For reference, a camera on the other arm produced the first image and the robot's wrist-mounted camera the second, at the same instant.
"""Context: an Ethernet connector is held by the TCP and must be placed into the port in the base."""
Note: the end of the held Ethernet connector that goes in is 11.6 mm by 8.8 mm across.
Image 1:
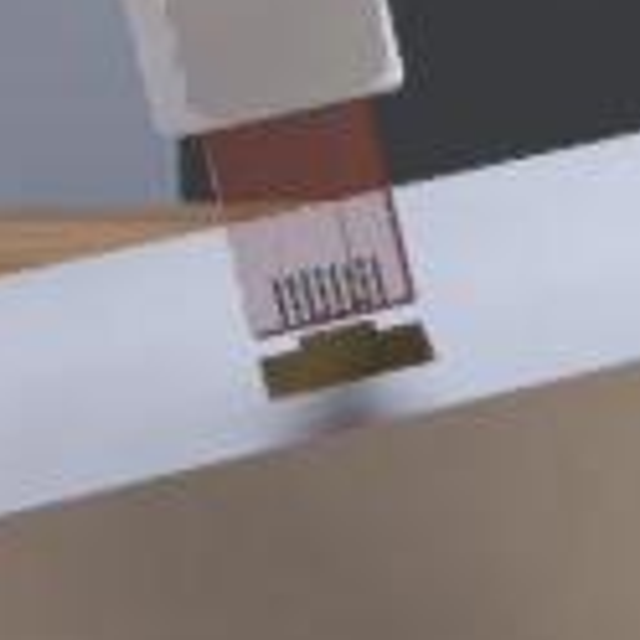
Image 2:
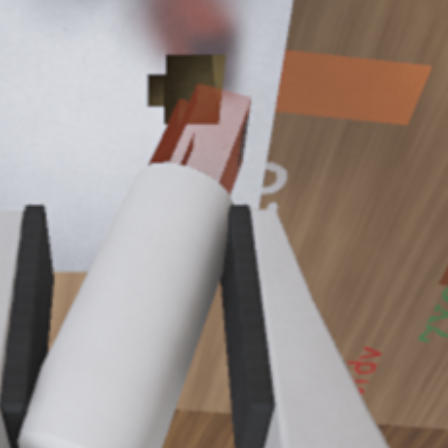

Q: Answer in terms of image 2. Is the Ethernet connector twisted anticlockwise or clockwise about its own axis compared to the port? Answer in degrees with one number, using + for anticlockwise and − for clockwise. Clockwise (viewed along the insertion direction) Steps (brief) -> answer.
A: Across its tip, its midline runs from [187, 113] to [256, 131]
Matched to the port, that would run from [187, 113] to [256, 131]
So it's rolled about 0°
Answer: 0

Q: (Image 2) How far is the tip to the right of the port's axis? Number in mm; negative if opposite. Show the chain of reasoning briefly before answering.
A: Tip at [221, 122], port at [193, 91]
Gap along the axis ≈ 5.1 mm
Pushed straight in, it lands at [218, 94]
Its miss has a component of 24.9 px to the right
Scale that way ≈ 7.87 px/mm
Offset = 24.9 / 7.87 = 3.2 mm
Answer: 3.2

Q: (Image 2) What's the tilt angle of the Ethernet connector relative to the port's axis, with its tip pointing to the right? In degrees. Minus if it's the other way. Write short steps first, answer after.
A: Tip at [221, 122]
30 mm back along its center line: [136, 329]
If it were straight, that would be at [245, 347]
The difference has a component of 107.5 px to the left
At about 10.28 px/mm, that's 107.5 / 10.28 = 10.5 mm
Its tail end leans asin(10.5 / 30) = 20° that way, so its tip points to the right
Answer: 20

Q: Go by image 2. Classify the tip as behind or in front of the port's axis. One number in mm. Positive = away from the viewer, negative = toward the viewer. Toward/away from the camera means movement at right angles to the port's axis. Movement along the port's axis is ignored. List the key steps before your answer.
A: Image 2: tip at [221, 122], port at [193, 91]
Image 1: tip at [333, 318], port at [346, 360]
Let g be the gap along the axis, d the offset away from image 2's camera, and s the offset to the right in image 2
s ≈ 3.2 mm
In image 2 it looks 4.1 mm out along the axis: 0.69 g + 0.72 d - 0.02 s = 4.1
In image 1 it looks 3.1 mm out along the axis: 0.9 g - 0.08 d - 0.43 s = 3.1
Solving: g = 5.1 mm, d = 0.9 mm
Answer: 0.9
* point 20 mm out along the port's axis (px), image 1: [293, 109]
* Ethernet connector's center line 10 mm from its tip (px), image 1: [300, 182]
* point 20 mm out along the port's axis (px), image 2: [202, 217]
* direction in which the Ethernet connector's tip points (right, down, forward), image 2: [0.35, -0.65, 0.68]
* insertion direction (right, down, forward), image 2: [0.00, -0.69, 0.73]
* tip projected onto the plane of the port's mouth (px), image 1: [346, 380]
